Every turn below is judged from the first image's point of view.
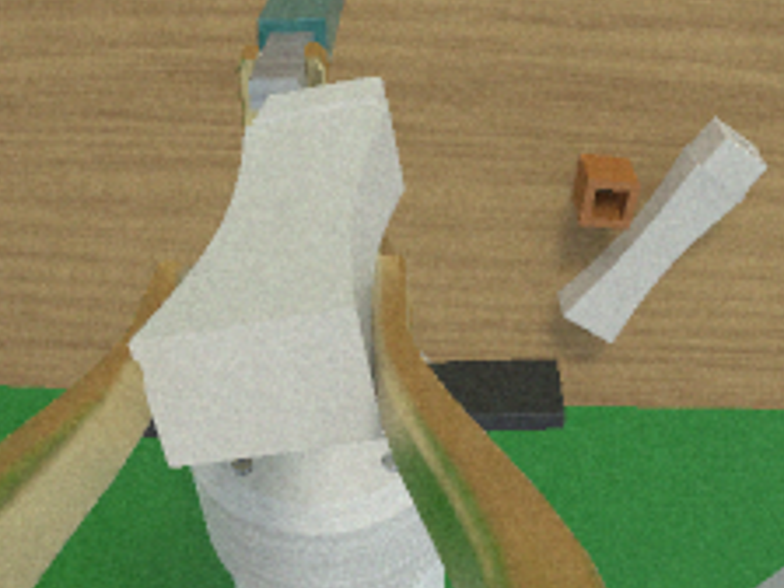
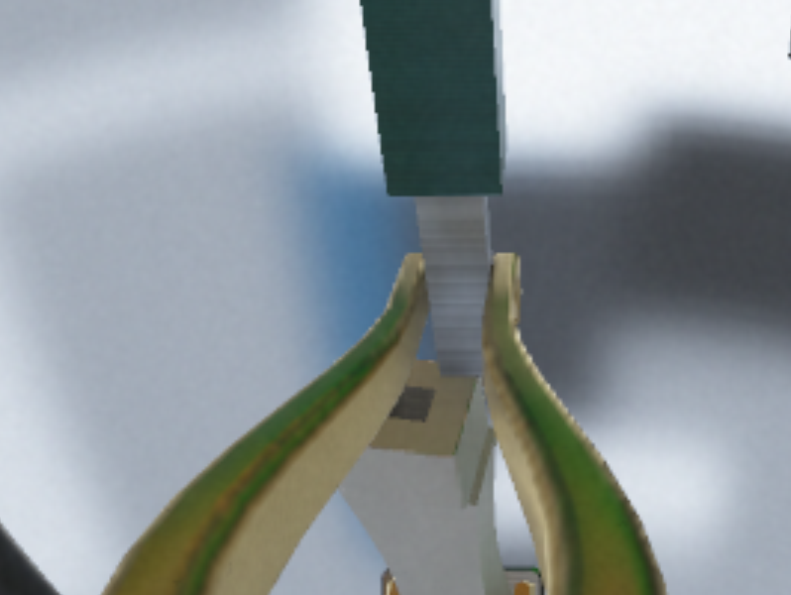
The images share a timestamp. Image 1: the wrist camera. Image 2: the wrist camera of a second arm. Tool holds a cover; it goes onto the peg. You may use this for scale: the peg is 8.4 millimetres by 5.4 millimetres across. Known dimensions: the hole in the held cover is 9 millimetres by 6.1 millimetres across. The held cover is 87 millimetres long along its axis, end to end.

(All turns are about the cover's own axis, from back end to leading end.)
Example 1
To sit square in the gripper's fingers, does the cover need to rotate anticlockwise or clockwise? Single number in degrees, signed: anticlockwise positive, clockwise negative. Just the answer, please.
-9
